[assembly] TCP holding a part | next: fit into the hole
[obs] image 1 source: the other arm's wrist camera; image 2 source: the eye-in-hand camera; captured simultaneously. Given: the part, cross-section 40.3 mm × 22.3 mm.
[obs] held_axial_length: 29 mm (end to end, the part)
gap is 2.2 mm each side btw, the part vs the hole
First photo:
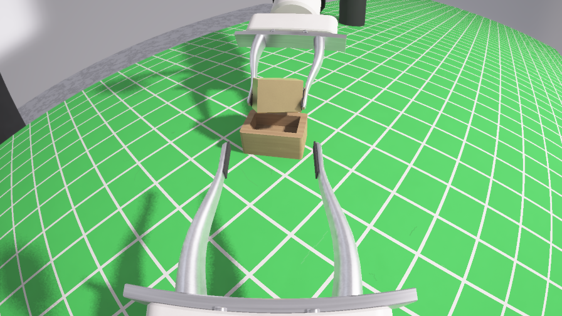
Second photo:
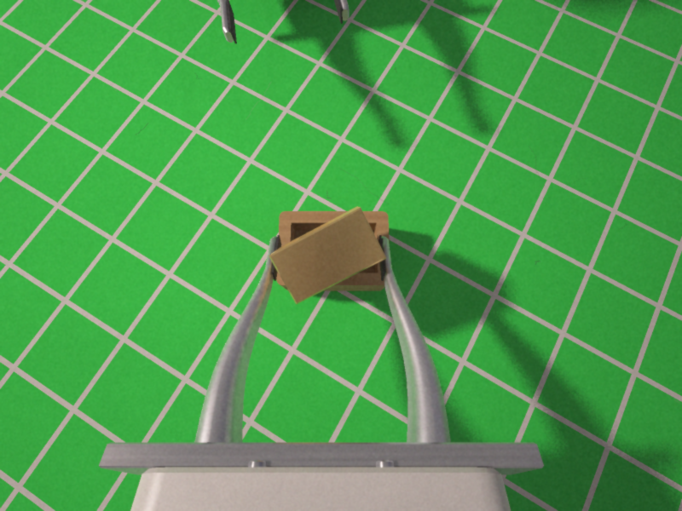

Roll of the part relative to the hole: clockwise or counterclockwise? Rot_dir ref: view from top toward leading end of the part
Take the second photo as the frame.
counterclockwise
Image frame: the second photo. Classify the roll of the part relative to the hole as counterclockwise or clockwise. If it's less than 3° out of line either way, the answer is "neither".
counterclockwise
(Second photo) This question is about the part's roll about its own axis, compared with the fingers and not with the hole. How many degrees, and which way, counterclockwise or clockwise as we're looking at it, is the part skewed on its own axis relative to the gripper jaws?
28 degrees counterclockwise
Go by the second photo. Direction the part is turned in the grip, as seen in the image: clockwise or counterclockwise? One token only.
counterclockwise
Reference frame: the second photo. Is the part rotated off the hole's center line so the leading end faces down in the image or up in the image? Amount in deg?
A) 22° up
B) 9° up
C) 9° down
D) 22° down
A
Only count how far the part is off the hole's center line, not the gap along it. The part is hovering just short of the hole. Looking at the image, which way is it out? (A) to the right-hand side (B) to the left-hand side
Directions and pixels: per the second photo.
B
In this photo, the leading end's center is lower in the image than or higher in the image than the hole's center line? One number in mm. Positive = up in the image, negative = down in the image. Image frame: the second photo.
-2.9
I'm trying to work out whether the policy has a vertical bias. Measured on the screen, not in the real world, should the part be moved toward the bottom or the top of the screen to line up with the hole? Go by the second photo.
Top
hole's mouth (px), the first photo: x=274, y=122
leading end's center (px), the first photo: x=276, y=110
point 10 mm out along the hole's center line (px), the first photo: x=274, y=113
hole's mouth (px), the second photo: x=333, y=247
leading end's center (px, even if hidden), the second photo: x=330, y=247
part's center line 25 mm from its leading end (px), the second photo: x=327, y=255
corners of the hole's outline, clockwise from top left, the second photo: x=290, y=222, x=376, y=222, x=377, y=272, x=289, y=272
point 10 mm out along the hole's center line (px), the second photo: x=333, y=242
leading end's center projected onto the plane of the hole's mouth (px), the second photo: x=330, y=252
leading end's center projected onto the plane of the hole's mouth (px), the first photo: x=276, y=120
